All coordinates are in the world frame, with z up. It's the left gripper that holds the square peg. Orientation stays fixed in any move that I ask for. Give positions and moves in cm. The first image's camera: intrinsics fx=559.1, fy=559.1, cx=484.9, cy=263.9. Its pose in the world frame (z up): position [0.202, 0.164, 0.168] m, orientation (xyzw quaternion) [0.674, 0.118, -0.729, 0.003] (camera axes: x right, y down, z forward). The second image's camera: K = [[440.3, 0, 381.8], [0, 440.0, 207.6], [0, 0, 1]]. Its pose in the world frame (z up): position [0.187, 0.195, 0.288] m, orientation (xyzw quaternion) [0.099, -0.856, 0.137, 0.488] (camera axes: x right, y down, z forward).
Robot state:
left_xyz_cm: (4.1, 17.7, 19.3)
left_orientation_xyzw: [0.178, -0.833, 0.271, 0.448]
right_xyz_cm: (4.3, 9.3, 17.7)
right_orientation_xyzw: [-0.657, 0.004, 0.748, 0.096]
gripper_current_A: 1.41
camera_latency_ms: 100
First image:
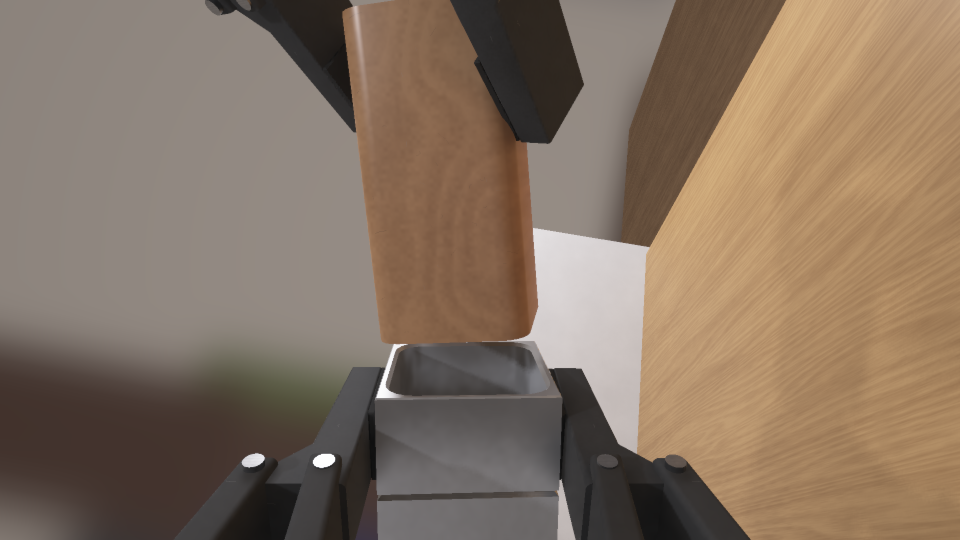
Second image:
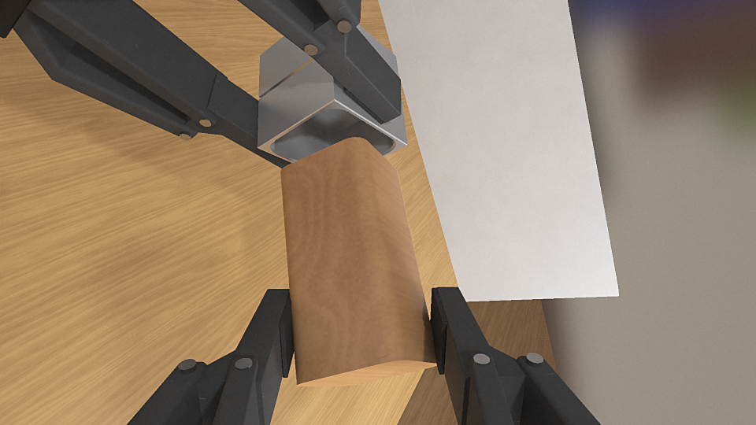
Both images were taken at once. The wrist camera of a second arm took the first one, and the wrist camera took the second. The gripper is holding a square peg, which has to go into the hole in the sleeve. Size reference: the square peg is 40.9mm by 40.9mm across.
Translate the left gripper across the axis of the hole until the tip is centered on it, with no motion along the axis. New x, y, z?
(4.4, 17.7, 19.2)
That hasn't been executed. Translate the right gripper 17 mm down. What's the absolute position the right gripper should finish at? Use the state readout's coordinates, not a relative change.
(4.3, 9.3, 16.0)
